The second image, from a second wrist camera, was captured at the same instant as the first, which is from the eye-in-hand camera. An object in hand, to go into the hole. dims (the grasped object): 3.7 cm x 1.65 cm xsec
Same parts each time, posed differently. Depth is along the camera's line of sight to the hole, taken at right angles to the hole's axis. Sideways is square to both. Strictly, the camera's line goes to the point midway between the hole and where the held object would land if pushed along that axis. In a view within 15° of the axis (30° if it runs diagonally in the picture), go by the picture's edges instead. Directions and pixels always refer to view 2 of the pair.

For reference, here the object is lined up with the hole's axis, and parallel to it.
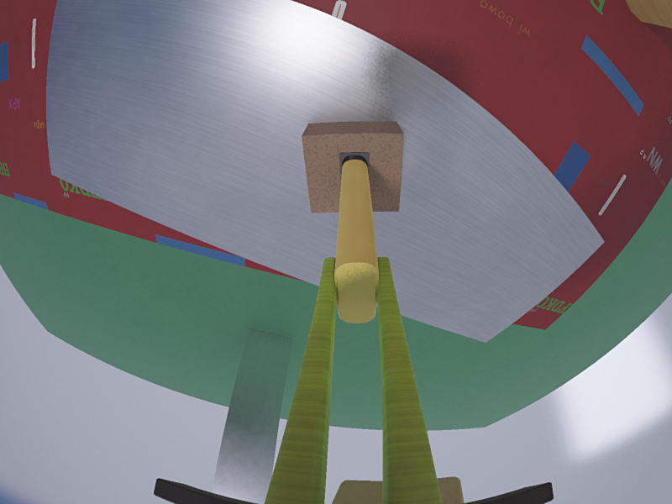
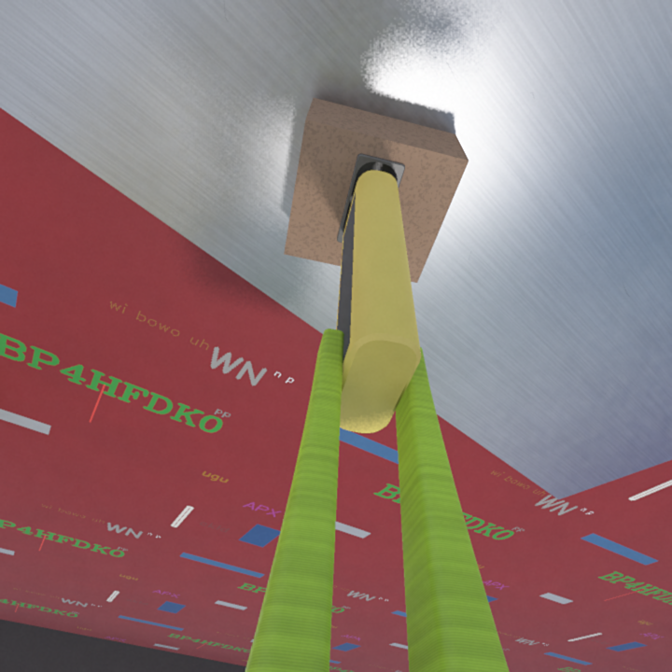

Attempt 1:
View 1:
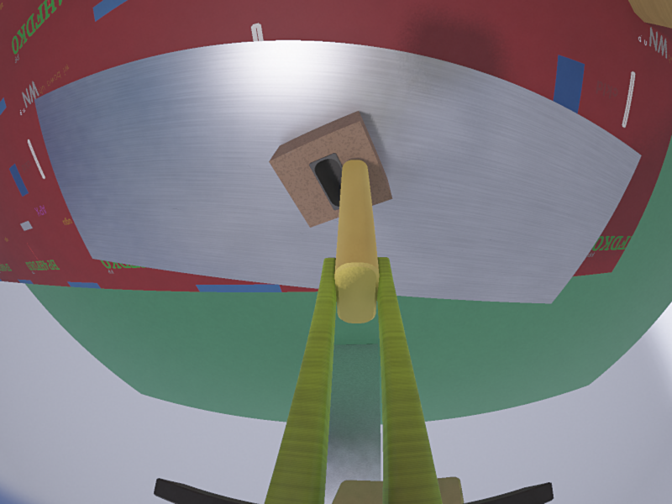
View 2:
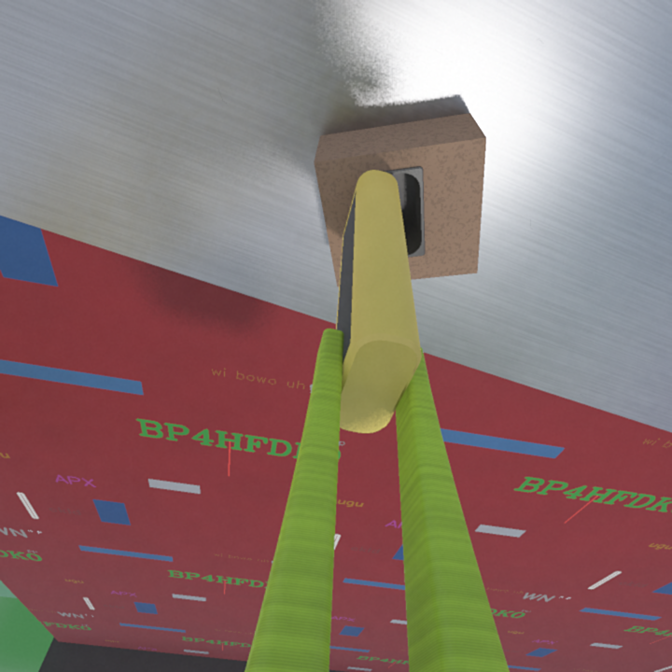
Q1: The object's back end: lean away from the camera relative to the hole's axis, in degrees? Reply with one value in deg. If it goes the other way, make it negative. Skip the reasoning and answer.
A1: 0
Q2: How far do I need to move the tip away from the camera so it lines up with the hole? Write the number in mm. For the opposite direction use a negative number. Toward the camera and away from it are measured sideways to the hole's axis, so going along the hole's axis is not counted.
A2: 4.8
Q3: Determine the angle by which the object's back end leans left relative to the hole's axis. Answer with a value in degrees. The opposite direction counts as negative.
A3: 0
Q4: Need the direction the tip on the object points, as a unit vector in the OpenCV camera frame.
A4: [0.05, -0.67, 0.74]

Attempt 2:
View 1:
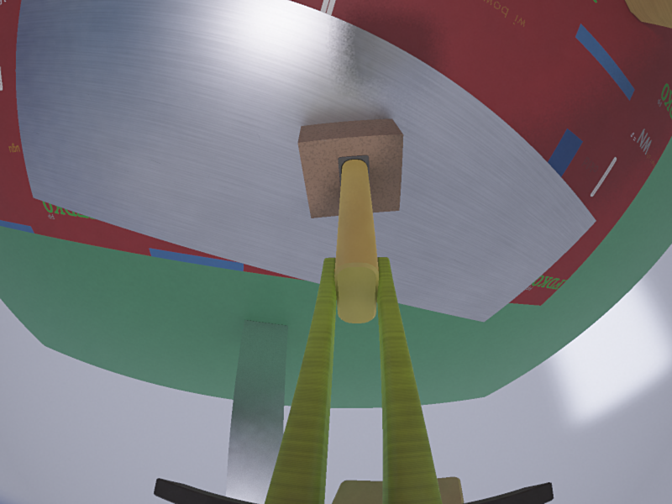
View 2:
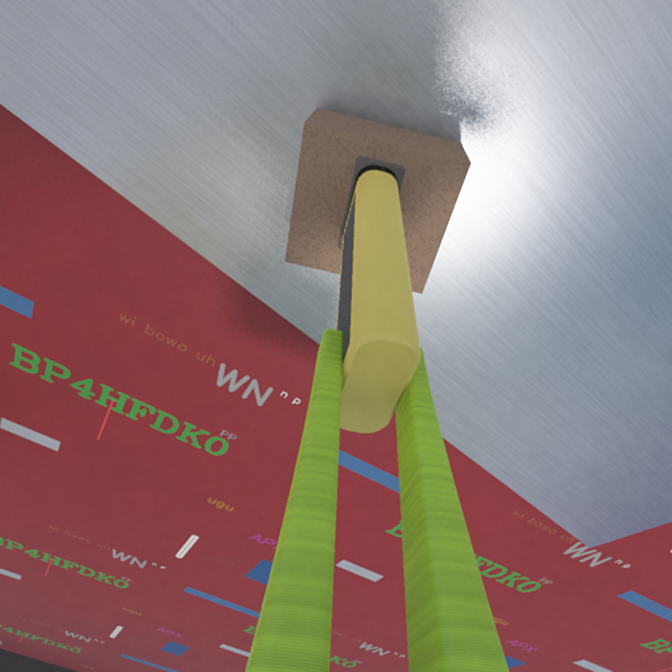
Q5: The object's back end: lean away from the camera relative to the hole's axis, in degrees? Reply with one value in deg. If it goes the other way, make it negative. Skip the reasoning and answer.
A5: 5
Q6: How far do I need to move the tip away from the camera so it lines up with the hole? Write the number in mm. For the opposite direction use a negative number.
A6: -0.3
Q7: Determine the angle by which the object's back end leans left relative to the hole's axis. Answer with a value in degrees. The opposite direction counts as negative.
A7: -4
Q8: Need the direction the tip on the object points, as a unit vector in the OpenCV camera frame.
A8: [0.05, -0.67, 0.74]

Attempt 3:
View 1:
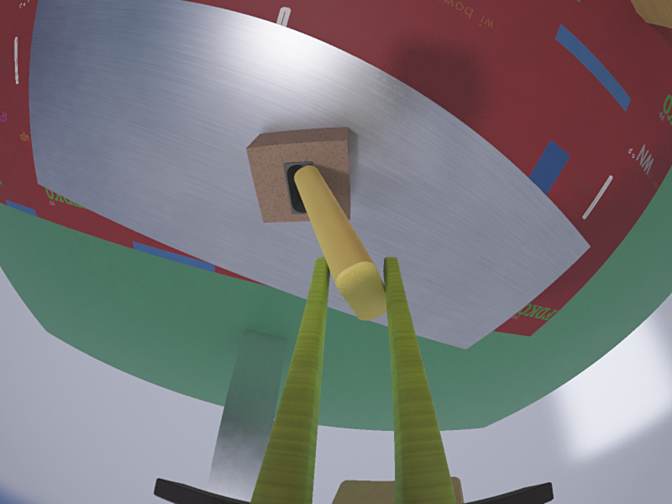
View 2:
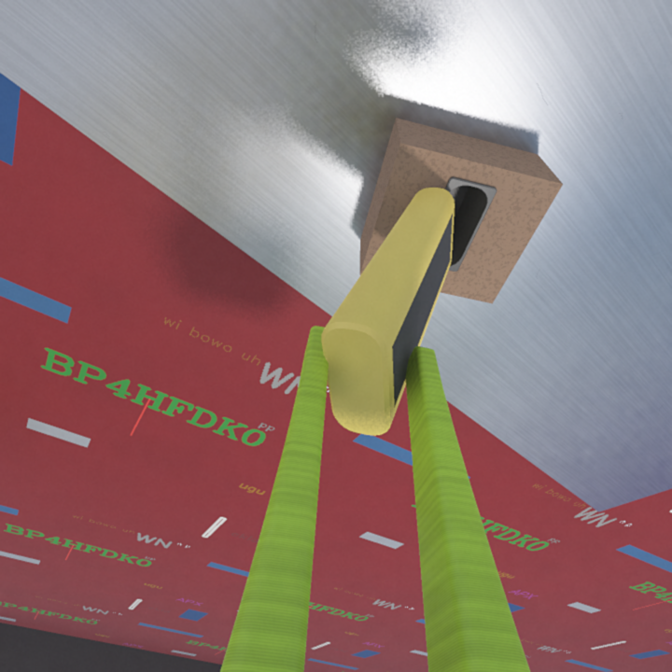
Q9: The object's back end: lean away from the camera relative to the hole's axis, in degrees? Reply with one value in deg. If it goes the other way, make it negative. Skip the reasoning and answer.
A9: -11
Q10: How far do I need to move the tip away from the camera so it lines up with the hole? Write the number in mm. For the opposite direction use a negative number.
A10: 4.0
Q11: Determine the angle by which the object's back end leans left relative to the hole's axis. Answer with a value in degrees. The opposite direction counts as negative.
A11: 16
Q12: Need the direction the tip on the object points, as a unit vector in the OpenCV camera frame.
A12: [0.36, -0.57, 0.73]

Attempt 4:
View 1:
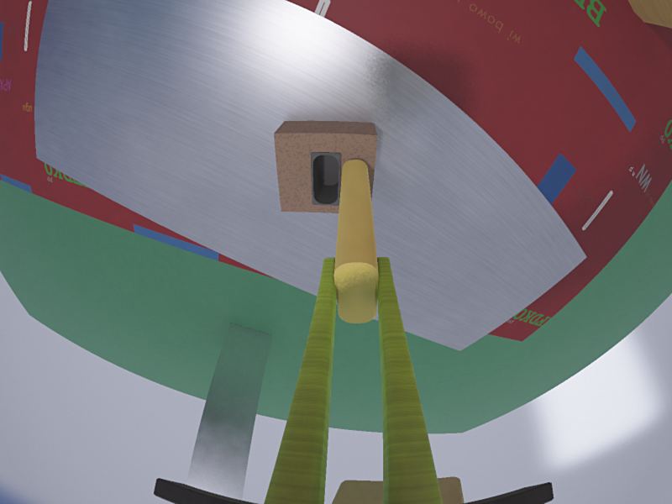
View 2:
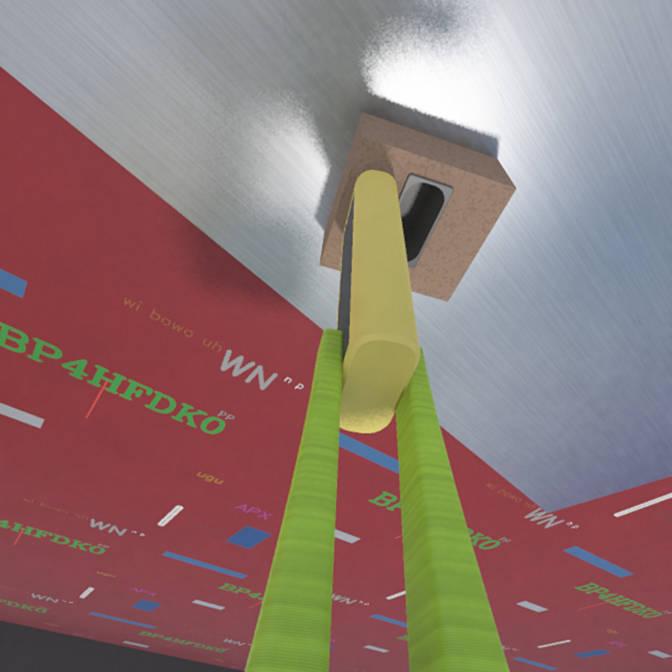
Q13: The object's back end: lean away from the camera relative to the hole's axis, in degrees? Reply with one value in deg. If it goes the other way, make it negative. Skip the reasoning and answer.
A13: 0
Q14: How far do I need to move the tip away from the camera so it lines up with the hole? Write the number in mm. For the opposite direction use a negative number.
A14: 9.6
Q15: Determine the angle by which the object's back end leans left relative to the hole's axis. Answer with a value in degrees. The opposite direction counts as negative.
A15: 0
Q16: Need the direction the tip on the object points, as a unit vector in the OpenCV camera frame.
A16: [0.05, -0.67, 0.74]

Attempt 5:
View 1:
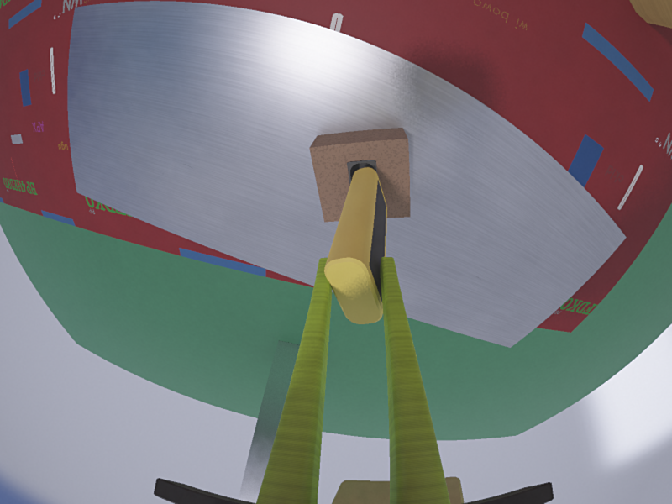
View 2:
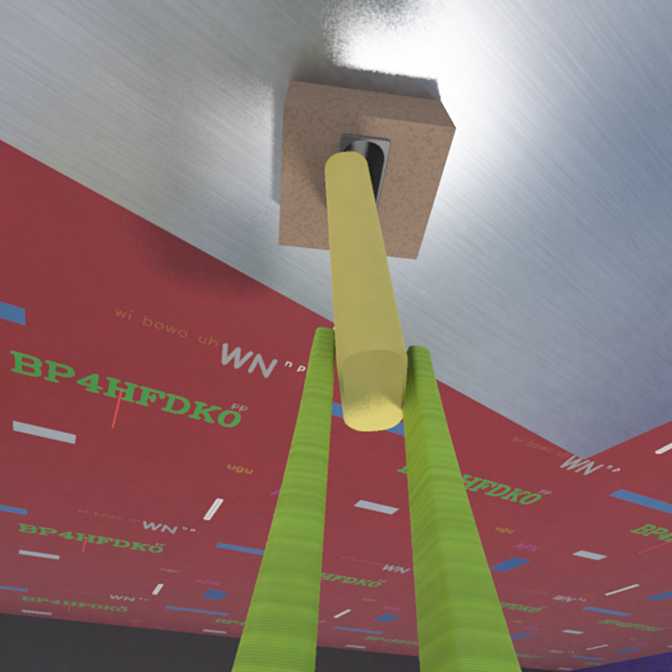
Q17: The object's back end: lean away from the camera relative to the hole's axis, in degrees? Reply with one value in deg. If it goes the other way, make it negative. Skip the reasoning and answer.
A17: 3
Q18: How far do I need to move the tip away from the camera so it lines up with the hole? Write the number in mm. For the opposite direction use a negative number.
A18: 0.7
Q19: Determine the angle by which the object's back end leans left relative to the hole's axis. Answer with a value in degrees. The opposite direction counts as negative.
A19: -3
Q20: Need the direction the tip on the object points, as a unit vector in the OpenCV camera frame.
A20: [-0.05, -0.73, 0.68]
